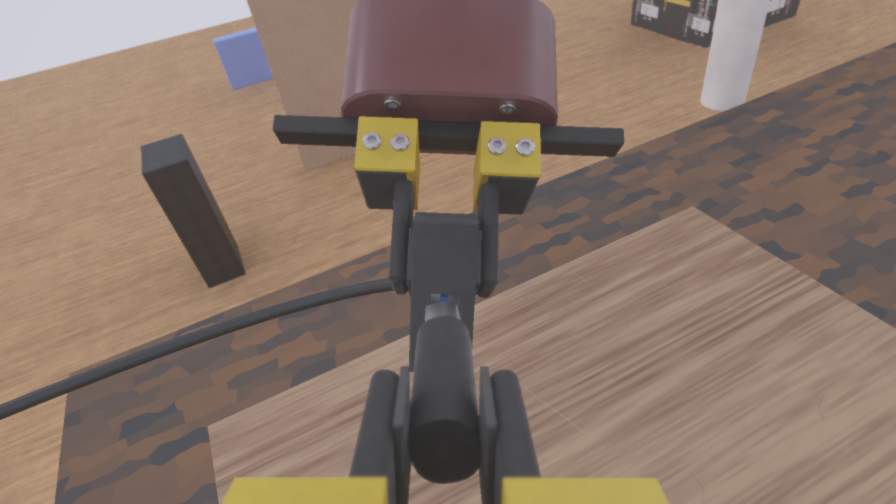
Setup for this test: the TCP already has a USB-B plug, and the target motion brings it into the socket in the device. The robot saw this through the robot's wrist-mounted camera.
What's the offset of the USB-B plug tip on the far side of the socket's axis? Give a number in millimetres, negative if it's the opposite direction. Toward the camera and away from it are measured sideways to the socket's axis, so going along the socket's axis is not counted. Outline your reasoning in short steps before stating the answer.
Tip at (444, 315), socket at (443, 308)
Gap along the axis ≈ 12.7 mm
Pushed straight in, it lands at (444, 300)
Its miss has a component of 8.5 px nearer to the camera
Scale that way ≈ 3.52 px/mm
Offset = 8.5 / 3.52 = 2.4 mm
So: -2.4
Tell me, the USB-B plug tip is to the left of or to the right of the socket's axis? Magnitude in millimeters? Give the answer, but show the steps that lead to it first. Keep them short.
Tip at (444, 315), socket at (443, 308)
Gap along the axis ≈ 12.7 mm
Pushed straight in, it lands at (444, 300)
Its miss has a component of 0.6 px to the right
Scale that way ≈ 3.69 px/mm
Offset = 0.6 / 3.69 = 0.2 mm
So: Right, 0.2 mm
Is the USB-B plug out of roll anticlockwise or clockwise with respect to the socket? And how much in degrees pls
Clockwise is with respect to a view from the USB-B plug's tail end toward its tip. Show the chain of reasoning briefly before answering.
Across its tip, its midline runs from (430, 319) to (458, 312)
Matched to the socket, that would run from (429, 315) to (459, 316)
So it's rolled about 17° anticlockwise
So: Anticlockwise, 17°
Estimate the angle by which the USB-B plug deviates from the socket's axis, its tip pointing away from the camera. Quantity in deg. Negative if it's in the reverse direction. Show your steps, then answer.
If it were straight, the USB-B plug would be seen about 19° from end-on
It's seen about 28° from end-on
Its tail end leans 28 - 19 = 9° further from the camera, so its tip points nearer to the camera
So: -9
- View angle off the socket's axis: 18°
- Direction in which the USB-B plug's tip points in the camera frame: [0.01, -0.36, 0.93]
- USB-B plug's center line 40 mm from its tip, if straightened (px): (444, 392)
